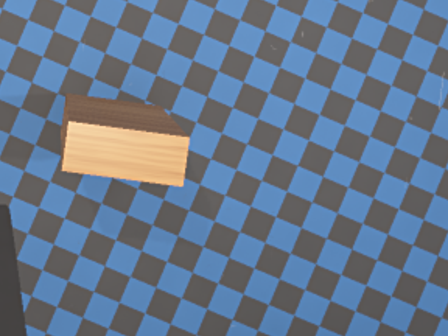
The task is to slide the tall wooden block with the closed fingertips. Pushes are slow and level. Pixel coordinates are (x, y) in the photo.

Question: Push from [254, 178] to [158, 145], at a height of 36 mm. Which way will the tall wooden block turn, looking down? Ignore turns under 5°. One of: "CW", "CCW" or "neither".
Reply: neither
